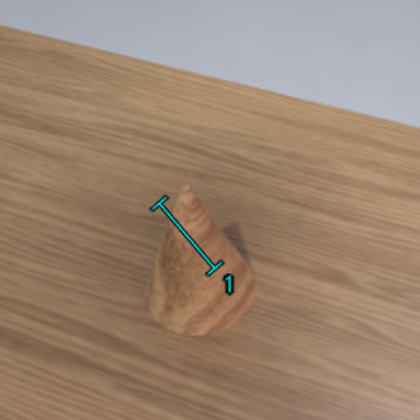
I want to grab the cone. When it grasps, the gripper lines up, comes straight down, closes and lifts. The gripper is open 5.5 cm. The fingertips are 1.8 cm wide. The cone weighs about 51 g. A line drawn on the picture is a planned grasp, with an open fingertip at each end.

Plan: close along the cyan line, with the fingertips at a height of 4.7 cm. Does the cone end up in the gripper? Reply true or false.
true
